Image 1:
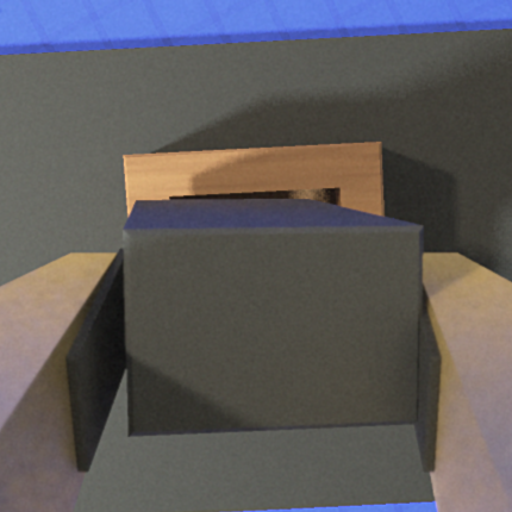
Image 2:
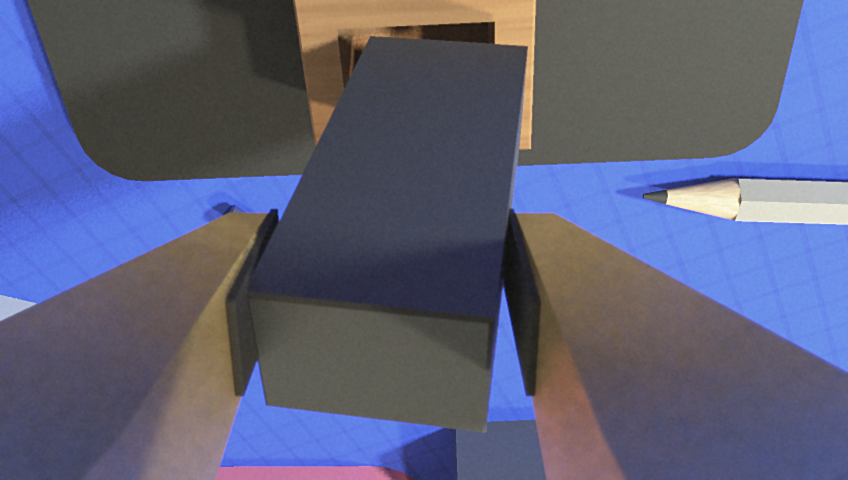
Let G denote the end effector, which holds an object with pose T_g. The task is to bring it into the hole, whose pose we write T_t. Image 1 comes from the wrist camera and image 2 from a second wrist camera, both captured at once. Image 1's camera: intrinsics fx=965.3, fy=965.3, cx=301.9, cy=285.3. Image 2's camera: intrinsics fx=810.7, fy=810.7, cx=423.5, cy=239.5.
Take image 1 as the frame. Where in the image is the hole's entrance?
(258, 251)
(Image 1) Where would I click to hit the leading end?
(223, 257)
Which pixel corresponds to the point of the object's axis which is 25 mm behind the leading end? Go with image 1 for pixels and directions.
(239, 279)
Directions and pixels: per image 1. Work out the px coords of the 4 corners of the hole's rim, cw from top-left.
(169, 196), (340, 187), (345, 305), (177, 314)
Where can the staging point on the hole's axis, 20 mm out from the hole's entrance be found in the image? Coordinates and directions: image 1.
(251, 268)
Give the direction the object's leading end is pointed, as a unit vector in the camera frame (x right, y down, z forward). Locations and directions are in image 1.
[-0.15, -0.13, 0.98]
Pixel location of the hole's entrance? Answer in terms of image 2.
(418, 76)
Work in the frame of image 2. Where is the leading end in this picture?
(447, 88)
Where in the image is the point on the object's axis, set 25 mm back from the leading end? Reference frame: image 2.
(423, 177)
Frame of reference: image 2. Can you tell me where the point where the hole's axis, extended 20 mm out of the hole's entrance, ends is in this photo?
(417, 139)
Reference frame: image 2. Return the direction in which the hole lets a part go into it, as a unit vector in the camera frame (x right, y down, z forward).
[0.00, -0.61, 0.79]
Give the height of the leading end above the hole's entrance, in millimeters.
5.2 mm
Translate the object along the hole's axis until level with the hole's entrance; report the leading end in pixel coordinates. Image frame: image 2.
(447, 74)
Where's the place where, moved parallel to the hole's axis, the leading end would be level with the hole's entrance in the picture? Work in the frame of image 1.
(226, 254)
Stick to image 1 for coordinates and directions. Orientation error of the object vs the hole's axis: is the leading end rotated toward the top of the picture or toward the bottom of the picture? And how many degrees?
Down, 0.7°
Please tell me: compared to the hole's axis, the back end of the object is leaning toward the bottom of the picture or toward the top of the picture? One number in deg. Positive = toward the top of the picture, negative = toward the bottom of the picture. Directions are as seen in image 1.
0.7
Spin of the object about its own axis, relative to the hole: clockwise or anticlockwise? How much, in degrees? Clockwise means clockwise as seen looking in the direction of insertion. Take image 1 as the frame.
Clockwise, 2.9°
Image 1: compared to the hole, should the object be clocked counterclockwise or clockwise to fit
counterclockwise
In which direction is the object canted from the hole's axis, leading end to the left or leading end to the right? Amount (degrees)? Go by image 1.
Left, 8.5°
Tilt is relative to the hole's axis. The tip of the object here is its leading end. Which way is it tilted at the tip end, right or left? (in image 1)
left
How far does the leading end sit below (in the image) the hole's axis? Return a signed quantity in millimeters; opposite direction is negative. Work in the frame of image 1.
0.4
